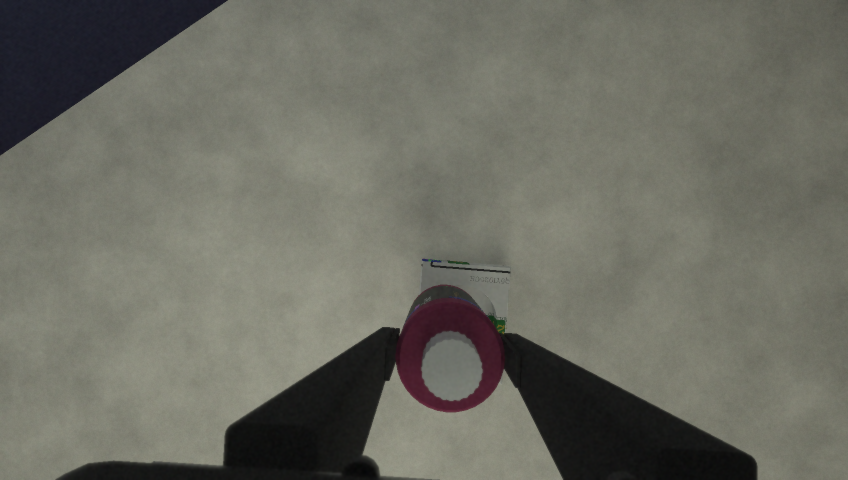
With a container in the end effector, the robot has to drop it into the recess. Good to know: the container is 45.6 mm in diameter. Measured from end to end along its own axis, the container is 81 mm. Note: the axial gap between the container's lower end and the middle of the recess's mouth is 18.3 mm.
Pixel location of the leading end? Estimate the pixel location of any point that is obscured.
(444, 320)
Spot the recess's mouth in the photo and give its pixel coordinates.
(461, 320)
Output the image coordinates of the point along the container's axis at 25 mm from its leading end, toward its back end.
(445, 330)
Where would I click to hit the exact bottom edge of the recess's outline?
(461, 356)
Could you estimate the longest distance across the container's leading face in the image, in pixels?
66
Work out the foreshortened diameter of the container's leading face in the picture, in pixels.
65
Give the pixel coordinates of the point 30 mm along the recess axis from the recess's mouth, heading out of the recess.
(465, 333)
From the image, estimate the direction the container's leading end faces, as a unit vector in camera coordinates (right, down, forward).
[0.03, 0.03, 1.00]
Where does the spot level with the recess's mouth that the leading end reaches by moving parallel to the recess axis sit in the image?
(443, 313)
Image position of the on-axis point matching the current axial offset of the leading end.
(463, 327)
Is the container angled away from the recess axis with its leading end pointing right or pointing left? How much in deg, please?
0°
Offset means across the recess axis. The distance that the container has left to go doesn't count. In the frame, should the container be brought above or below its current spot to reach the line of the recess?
Below
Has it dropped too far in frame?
No
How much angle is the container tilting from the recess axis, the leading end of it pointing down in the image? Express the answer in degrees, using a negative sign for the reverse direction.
+1
